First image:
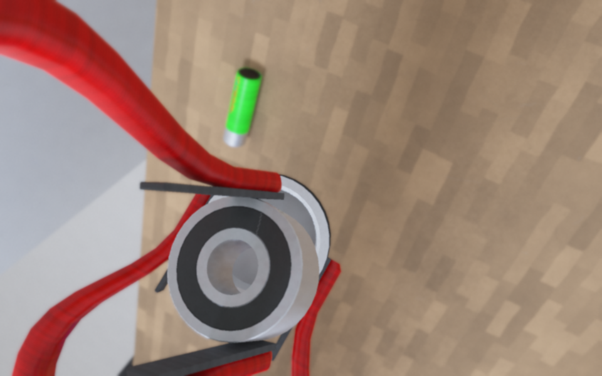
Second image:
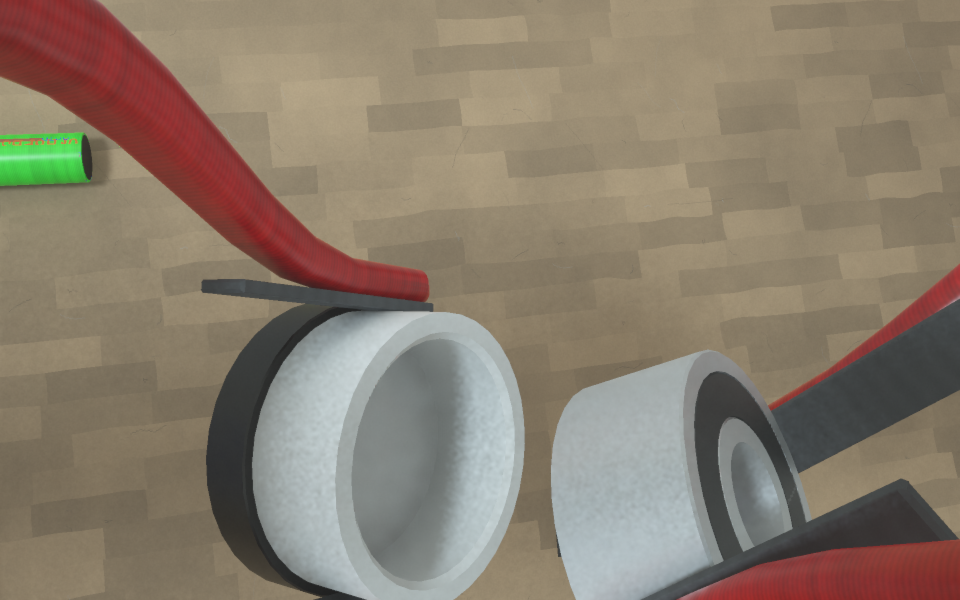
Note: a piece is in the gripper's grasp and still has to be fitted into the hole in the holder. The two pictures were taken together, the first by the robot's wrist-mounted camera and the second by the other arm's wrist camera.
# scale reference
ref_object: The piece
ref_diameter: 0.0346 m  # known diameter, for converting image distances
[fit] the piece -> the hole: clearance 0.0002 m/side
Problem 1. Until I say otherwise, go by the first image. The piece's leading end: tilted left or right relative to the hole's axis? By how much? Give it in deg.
16° right
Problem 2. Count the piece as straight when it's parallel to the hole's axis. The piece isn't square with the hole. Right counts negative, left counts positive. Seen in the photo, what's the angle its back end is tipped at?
16°
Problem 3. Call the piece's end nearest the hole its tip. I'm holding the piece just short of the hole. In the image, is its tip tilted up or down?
Down
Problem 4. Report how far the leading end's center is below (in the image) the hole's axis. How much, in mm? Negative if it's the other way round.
6.7
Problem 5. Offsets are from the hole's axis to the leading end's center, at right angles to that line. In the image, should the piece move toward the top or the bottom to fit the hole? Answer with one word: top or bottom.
top
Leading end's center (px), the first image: (255, 272)
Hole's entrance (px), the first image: (263, 239)
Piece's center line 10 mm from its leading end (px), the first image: (240, 268)
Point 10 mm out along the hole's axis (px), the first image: (260, 241)
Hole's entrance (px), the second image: (442, 458)
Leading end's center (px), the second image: (634, 528)
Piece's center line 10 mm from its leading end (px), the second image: (713, 511)
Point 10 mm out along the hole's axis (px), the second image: (498, 467)
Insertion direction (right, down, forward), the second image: [-0.80, 0.00, 0.60]
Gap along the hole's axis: 34.0 mm
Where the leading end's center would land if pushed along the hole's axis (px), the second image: (415, 488)
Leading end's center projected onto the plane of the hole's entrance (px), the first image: (264, 260)
